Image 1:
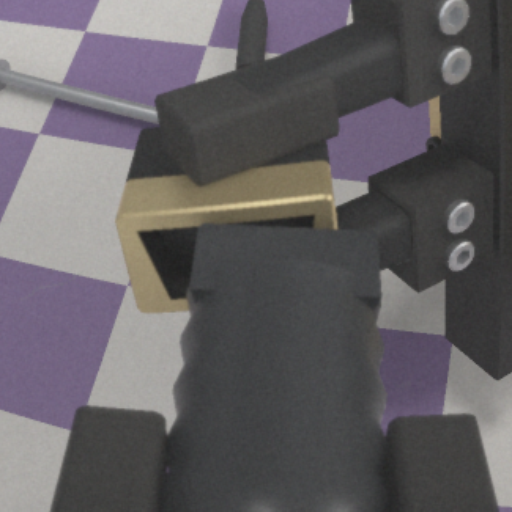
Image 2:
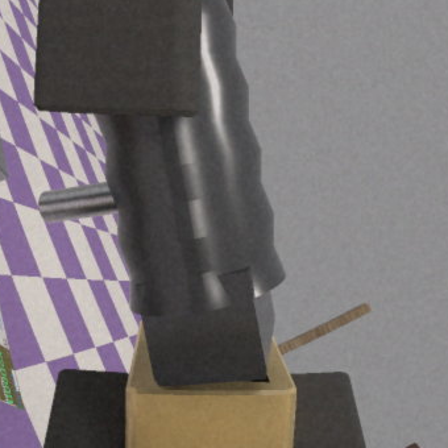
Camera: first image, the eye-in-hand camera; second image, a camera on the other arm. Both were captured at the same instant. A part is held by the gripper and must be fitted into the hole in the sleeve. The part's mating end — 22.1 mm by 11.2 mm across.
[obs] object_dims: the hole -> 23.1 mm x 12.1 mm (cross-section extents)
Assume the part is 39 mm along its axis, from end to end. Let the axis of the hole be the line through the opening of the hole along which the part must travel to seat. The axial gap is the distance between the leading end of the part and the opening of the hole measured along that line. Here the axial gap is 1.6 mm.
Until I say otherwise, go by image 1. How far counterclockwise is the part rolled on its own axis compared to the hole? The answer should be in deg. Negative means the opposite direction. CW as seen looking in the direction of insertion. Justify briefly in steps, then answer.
Across its tip, its midline runs from (205, 250) to (366, 257)
Matched to the hole, that would run from (206, 258) to (367, 249)
So it's rolled about 9° clockwise
Final answer: -9
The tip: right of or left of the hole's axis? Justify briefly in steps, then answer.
Tip at (285, 254), hole at (231, 260)
Gap along the axis ≈ 1.6 mm
Pushed straight in, it lands at (285, 247)
Its miss has a component of 54.1 px right
Scale that way ≈ 7.71 px/mm
Offset = 54.1 / 7.71 = 7.0 mm
Final answer: right
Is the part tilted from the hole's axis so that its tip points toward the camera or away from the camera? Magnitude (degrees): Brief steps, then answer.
Tip at (285, 254)
30 mm back along its center line: (276, 462)
If it were straight, that would be at (290, 428)
The difference has a component of 38.8 px away from the camera
At about 5.99 px/mm, that's 38.8 / 5.99 = 6.5 mm
Its back end leans asin(6.5 / 30) = 13° that way, so its tip points toward the camera
Final answer: toward, 13°
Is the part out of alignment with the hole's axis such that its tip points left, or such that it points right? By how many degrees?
right, 2°
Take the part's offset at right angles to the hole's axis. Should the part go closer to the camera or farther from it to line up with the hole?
Farther
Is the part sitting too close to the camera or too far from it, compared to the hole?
Too close
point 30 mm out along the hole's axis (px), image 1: (219, 430)
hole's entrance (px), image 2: (207, 349)
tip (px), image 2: (221, 356)
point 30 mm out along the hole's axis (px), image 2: (214, 101)
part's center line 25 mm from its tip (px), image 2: (179, 136)
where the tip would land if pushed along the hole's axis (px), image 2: (221, 369)
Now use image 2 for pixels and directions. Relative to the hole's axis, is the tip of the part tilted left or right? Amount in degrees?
right, 12°
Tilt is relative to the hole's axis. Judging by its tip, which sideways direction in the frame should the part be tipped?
Left
